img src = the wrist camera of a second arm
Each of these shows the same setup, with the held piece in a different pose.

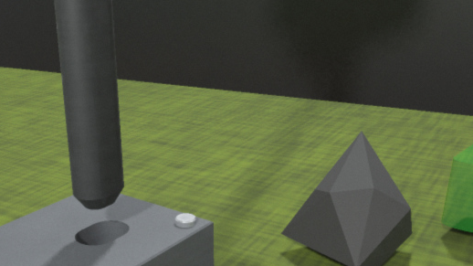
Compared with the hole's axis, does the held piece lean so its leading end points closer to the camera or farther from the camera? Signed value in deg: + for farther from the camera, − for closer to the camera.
0

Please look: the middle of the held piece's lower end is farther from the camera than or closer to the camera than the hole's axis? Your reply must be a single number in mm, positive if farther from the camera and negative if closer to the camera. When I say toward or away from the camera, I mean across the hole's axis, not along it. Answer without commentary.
0.0

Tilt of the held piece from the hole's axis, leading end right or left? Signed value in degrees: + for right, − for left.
0

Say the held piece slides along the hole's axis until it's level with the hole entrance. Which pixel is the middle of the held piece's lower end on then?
(102, 232)

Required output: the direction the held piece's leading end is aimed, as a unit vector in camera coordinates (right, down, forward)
[0.05, 0.94, 0.34]

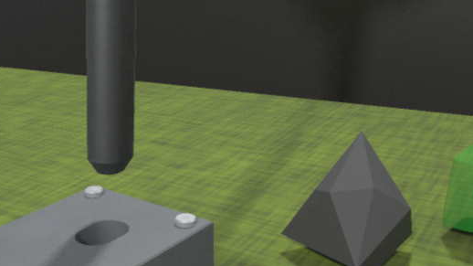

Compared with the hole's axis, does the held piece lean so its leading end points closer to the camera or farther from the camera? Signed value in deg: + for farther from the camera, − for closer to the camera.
-4

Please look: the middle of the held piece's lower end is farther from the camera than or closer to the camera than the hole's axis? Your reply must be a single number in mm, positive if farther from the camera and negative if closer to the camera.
10.7

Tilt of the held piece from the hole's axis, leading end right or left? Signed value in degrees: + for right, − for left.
-4

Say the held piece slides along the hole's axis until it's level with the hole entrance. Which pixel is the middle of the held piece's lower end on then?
(113, 215)

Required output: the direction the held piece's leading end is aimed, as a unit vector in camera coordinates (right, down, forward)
[-0.02, 0.96, 0.28]

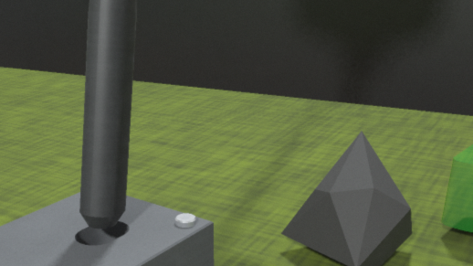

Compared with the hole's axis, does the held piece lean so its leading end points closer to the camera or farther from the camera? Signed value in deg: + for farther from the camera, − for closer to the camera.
-9

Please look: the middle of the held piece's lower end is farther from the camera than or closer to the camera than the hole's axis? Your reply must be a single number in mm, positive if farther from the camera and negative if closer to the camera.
0.6

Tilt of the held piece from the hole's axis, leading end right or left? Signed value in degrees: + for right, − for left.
-7

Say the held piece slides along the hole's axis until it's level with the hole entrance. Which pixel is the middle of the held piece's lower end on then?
(102, 231)

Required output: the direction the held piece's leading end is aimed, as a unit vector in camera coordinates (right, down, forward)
[-0.06, 0.98, 0.18]

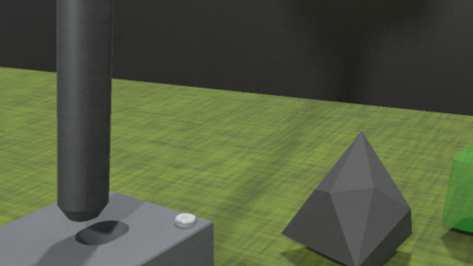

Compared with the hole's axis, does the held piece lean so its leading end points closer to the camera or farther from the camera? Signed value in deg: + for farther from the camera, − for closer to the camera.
-3

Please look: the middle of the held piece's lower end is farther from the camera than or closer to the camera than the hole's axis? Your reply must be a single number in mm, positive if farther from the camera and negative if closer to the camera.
-0.8

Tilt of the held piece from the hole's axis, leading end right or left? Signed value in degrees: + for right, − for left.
-5

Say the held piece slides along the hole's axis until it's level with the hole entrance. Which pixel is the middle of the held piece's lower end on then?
(85, 235)

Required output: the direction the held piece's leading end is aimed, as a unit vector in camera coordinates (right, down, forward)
[-0.04, 0.96, 0.29]

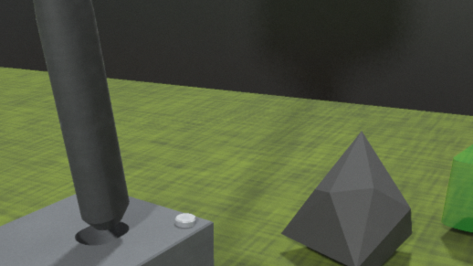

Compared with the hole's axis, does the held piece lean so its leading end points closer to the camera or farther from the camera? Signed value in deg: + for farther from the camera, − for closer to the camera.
6

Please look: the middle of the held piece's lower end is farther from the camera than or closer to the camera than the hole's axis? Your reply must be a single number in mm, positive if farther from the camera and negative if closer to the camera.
-1.9

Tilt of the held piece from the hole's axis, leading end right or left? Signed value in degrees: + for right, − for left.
6

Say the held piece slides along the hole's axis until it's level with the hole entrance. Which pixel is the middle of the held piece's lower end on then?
(109, 234)

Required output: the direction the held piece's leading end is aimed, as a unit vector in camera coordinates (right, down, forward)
[0.15, 0.89, 0.44]

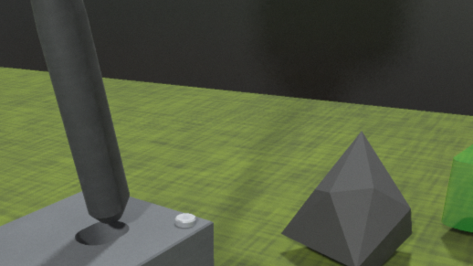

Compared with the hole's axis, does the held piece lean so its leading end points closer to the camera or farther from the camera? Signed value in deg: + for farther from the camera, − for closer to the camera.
9

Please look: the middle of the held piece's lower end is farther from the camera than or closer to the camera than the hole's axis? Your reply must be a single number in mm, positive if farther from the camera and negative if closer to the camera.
4.6

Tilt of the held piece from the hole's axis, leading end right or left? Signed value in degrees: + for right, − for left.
9

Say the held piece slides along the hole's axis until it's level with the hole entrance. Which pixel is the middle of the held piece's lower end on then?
(112, 224)

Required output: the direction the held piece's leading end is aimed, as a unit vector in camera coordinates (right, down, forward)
[0.19, 0.86, 0.48]
